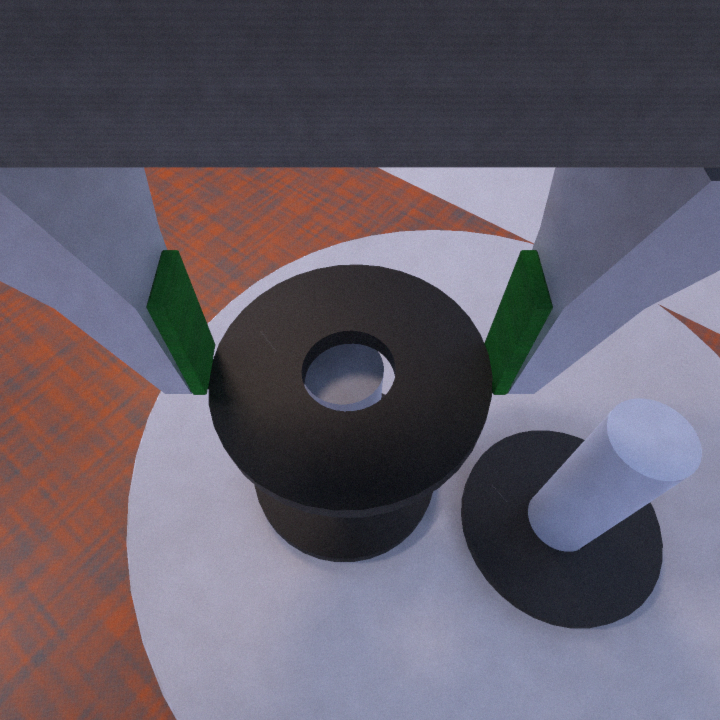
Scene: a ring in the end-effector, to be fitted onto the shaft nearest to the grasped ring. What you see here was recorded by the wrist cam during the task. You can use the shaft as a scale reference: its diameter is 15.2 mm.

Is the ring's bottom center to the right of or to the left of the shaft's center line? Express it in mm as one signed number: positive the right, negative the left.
1.2
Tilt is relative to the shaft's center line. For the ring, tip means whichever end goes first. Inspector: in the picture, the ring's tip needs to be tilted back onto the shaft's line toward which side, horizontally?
Left
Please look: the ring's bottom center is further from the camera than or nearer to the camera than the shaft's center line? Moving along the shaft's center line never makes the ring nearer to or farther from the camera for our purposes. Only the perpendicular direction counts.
Nearer
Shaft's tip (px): (342, 368)
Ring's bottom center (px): (349, 381)
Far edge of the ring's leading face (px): (348, 278)
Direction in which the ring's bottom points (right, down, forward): [0.06, 0.54, 0.84]
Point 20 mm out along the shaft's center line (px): (341, 296)
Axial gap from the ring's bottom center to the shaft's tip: 3.6 mm
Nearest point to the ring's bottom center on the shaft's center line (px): (342, 357)
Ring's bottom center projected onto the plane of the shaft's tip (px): (349, 391)
